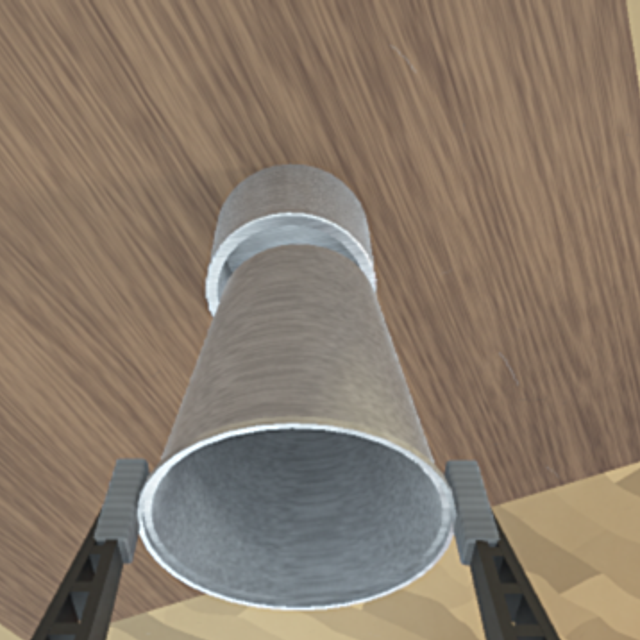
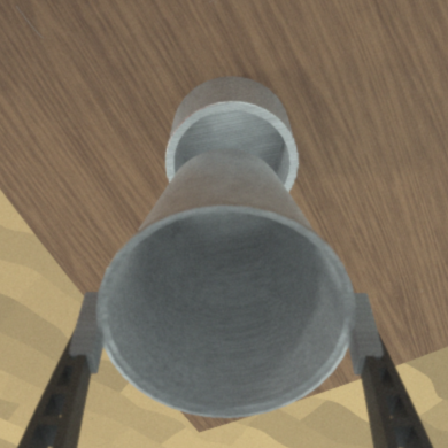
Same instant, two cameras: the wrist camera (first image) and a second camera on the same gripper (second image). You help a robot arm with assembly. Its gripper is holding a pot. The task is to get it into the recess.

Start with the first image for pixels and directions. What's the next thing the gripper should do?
Tilt the pot's tail end 5° closer to the camera, pivoting on its tip. Move the pot 2.4 mm left and 7.0 mm farther from the camera. Then push it straight in.
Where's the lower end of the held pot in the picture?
[298, 312]
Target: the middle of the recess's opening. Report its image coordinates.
[291, 295]
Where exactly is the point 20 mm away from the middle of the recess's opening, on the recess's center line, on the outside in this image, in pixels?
[290, 331]
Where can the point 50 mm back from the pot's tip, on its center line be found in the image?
[297, 441]
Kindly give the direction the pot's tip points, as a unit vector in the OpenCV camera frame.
[0.01, -0.75, 0.66]
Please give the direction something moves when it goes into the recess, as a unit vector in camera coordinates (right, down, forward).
[0.01, -0.69, 0.72]
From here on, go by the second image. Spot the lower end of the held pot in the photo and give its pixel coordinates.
[225, 205]
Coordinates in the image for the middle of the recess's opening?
[231, 164]
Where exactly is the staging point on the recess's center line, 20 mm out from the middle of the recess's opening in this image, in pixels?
[232, 187]
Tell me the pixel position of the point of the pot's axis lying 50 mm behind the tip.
[225, 273]
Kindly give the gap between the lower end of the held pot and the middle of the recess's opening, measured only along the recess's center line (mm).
21.0 mm
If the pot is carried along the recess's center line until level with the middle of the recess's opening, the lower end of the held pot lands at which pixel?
[225, 180]
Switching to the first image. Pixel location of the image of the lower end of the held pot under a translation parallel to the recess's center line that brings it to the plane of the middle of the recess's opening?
[299, 275]
